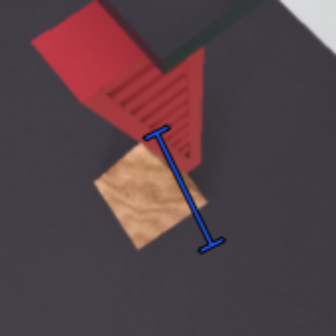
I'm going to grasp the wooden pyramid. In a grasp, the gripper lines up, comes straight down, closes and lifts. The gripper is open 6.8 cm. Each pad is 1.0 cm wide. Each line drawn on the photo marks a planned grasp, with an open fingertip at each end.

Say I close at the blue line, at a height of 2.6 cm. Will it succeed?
Yes.
